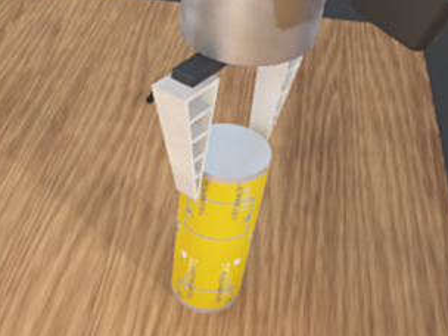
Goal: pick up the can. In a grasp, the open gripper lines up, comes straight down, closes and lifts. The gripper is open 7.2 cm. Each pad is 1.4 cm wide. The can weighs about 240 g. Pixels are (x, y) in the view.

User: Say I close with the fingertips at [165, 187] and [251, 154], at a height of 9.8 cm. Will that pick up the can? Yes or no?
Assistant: No
